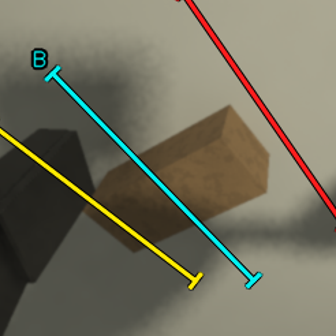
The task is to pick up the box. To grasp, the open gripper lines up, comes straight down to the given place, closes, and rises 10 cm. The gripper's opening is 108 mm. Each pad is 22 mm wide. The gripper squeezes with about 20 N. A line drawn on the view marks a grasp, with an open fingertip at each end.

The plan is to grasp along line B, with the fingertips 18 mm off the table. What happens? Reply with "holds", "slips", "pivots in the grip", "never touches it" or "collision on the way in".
holds
